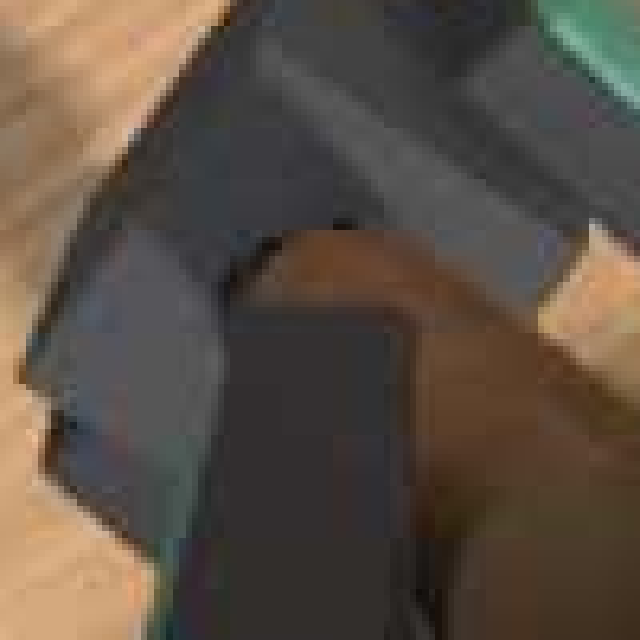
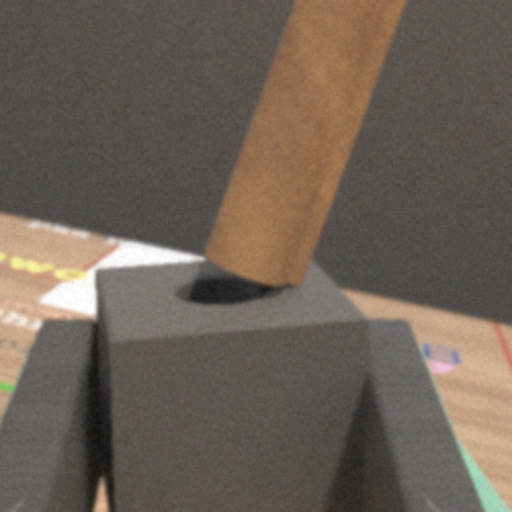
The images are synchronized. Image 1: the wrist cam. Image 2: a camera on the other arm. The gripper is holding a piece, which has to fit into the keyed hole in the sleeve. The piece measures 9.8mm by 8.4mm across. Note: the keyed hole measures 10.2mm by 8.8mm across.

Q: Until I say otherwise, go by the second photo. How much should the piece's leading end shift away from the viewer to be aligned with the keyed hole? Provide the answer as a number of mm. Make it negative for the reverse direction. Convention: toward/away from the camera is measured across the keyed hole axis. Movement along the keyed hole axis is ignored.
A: 0.4
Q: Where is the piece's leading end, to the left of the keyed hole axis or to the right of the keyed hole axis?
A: Right
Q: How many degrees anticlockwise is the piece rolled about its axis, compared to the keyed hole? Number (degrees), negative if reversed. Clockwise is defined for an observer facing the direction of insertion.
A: 3
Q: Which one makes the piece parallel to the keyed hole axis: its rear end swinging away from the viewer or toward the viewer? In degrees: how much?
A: 5° toward
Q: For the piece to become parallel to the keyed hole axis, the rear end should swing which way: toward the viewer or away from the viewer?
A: Toward
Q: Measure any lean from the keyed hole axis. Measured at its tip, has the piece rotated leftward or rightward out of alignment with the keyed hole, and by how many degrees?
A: Leftward, 21°
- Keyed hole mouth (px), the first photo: (298, 319)
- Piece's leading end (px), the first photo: (333, 312)
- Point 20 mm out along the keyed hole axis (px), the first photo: (255, 513)
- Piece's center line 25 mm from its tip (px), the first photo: (396, 386)
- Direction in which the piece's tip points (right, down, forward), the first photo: [-0.20, 0.09, 0.97]
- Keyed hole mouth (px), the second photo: (220, 288)
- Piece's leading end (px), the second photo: (245, 267)
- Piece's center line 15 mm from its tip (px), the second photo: (298, 121)
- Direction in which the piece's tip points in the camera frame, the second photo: [-0.34, 0.94, 0.05]
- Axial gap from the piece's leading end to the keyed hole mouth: 2.2 mm
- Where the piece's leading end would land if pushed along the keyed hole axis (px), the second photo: (245, 289)
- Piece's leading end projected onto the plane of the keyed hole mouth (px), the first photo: (337, 294)
